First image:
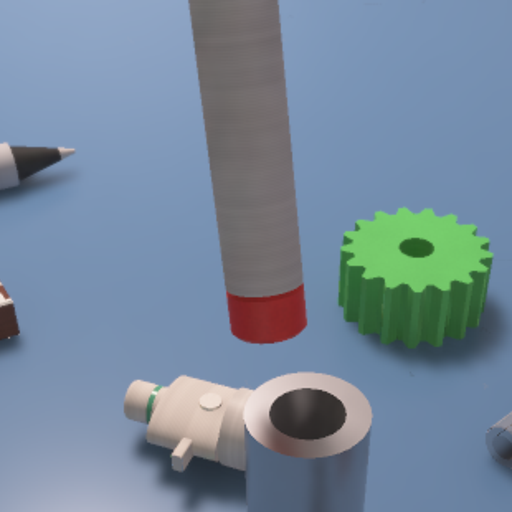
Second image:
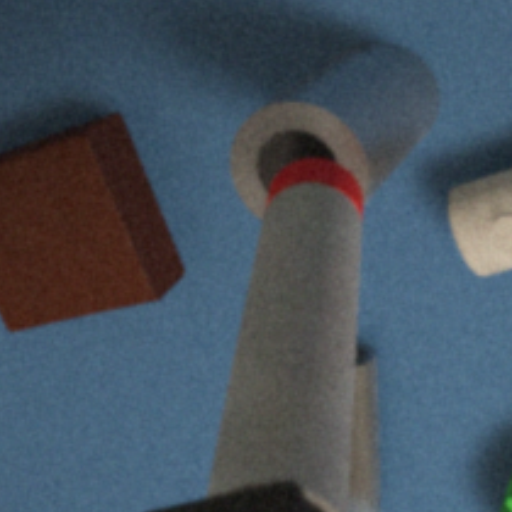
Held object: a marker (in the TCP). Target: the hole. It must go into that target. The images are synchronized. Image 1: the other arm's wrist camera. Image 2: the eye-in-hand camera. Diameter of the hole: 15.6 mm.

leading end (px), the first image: x=269, y=331
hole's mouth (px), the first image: x=307, y=413
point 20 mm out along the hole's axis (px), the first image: x=310, y=333
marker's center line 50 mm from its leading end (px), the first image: x=239, y=55
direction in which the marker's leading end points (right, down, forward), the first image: [0.10, 0.86, 0.50]
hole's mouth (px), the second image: x=297, y=170
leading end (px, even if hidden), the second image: x=316, y=196
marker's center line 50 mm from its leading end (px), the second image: x=290, y=391
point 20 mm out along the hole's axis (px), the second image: x=253, y=211
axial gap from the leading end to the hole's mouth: 16.4 mm
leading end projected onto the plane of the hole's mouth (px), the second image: x=348, y=164
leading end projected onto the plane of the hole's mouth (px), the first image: x=269, y=395

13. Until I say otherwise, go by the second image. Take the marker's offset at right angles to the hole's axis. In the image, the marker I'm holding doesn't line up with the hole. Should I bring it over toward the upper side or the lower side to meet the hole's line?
lower

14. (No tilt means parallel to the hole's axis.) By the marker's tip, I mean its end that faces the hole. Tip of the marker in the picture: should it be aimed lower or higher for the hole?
lower

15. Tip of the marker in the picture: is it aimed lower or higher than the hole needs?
higher

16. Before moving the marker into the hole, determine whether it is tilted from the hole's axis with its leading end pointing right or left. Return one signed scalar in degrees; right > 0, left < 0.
-16

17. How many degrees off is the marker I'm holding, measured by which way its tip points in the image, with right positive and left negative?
-16°
